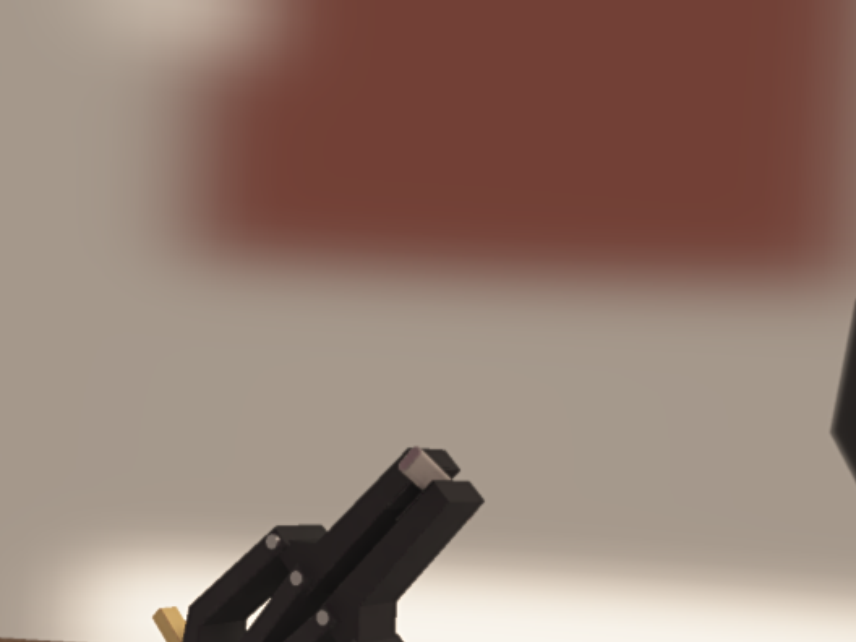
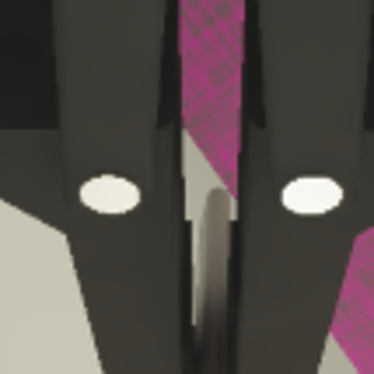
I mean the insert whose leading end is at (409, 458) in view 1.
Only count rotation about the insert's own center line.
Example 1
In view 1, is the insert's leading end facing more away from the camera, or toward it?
toward
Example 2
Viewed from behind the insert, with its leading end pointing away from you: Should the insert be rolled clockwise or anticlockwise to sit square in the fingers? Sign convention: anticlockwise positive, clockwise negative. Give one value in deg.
12
